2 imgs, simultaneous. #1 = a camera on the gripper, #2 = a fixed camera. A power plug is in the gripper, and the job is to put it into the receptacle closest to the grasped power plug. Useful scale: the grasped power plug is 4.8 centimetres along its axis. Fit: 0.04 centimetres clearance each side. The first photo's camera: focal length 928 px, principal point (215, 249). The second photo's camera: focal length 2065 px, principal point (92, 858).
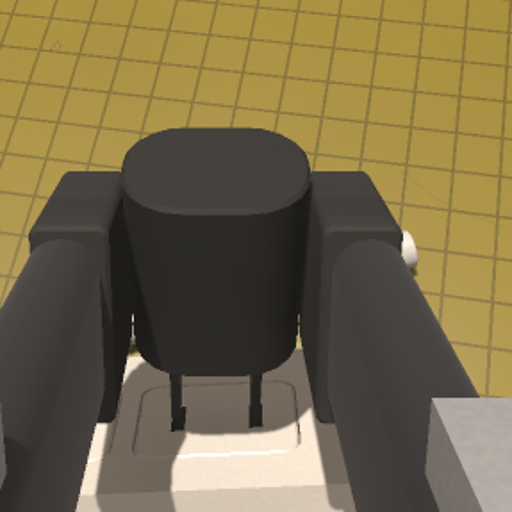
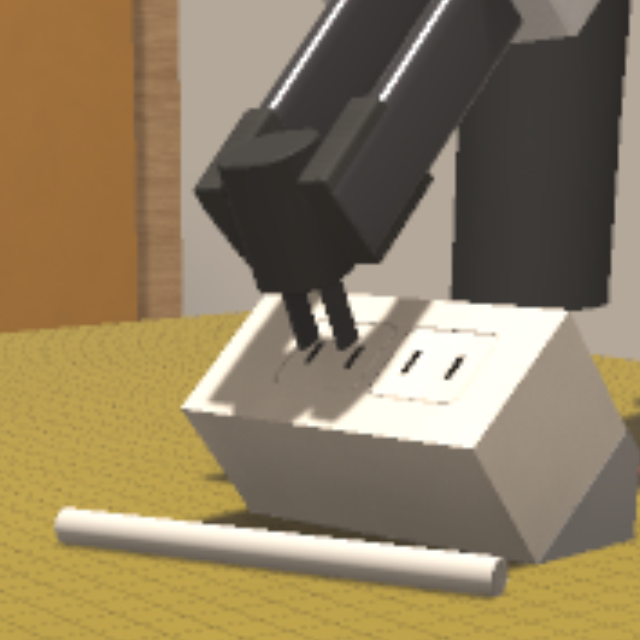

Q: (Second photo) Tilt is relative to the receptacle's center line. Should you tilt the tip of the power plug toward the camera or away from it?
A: away
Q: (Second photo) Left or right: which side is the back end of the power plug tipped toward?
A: Right
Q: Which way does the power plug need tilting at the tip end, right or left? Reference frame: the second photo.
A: Right
